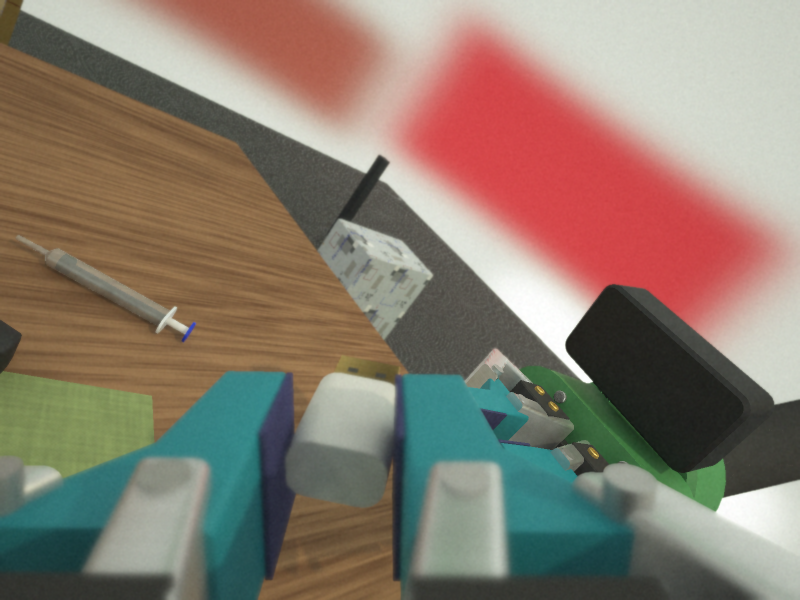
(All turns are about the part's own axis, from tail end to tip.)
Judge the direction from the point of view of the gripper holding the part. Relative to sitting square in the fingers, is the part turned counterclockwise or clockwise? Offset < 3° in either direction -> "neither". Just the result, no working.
Clockwise
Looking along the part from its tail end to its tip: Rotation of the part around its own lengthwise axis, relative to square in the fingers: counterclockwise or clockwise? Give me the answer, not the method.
Clockwise
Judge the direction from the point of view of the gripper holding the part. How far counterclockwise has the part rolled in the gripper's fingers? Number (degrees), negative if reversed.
-8
